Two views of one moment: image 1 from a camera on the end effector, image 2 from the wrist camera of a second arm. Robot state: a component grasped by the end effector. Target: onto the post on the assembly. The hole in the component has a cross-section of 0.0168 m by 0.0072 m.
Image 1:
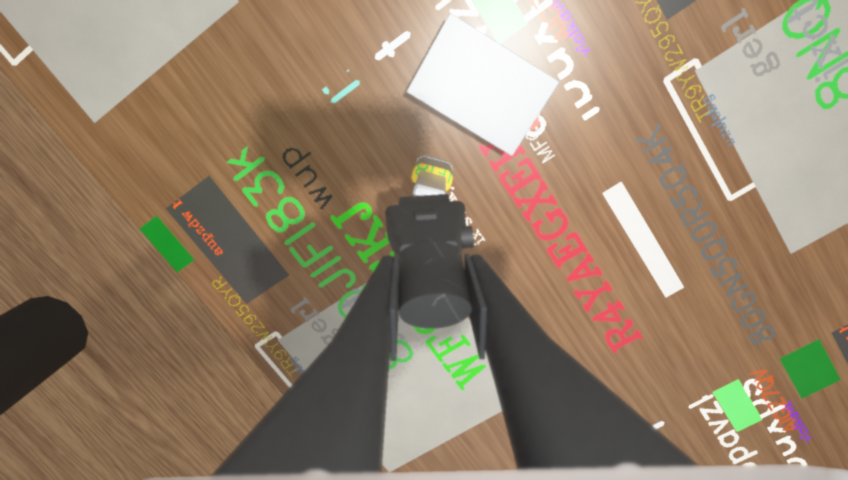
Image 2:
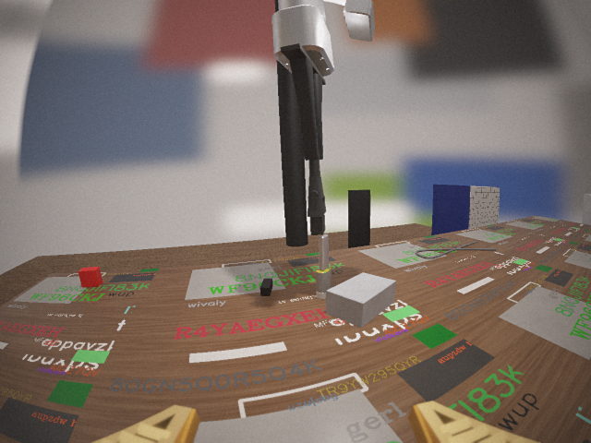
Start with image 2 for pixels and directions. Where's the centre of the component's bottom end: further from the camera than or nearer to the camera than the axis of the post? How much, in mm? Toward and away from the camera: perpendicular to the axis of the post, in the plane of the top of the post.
3.5 mm further
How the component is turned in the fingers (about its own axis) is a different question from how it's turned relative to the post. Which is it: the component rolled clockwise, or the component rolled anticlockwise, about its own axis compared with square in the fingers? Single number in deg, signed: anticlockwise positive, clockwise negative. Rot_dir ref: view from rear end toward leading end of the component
3.6
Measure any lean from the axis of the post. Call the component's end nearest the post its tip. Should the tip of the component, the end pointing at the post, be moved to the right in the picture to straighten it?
No
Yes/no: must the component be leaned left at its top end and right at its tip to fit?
no
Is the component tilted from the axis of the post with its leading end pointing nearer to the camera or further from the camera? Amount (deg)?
3.8 degrees further
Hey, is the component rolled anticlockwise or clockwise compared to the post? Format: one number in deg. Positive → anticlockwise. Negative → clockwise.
18.3
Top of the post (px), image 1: [429, 194]
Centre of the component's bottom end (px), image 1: [424, 209]
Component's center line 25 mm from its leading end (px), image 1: [426, 224]
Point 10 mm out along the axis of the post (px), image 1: [428, 198]
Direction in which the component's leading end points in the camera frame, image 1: [-0.03, -0.31, 0.95]
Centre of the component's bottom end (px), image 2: [318, 232]
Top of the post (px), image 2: [323, 235]
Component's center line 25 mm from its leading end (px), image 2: [317, 211]
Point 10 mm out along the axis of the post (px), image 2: [323, 227]
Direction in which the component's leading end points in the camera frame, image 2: [0.07, 0.97, 0.22]
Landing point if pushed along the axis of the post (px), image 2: [318, 235]
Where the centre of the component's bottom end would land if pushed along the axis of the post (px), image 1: [424, 207]
